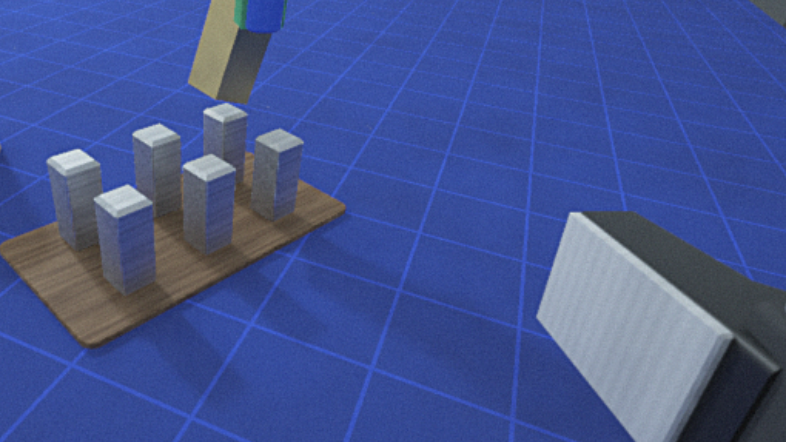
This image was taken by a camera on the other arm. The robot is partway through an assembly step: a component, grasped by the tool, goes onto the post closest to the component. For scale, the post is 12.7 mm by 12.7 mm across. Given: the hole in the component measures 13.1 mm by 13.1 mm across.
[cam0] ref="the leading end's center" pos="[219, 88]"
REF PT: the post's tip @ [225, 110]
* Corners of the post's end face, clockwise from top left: [206, 108], [226, 102], [245, 111], [224, 118]
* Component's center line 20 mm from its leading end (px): [236, 35]
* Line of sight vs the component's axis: 72°
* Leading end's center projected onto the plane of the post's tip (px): [218, 113]
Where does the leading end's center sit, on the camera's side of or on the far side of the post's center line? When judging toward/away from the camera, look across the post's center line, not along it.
Camera's side
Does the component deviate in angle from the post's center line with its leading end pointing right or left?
Left
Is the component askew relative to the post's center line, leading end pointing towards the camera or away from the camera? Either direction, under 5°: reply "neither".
neither
